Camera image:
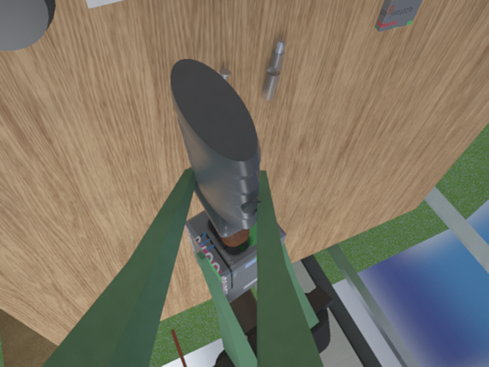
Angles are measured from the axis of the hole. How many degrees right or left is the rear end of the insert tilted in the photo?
2° left.
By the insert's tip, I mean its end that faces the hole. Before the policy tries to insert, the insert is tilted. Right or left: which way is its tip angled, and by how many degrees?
Right, 2 degrees
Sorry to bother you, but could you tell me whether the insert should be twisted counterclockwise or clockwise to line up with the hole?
Counterclockwise
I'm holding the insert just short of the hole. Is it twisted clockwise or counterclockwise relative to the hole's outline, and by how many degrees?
Clockwise, 5 degrees.
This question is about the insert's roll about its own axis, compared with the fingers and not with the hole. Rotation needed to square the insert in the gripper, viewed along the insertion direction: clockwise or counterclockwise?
Clockwise
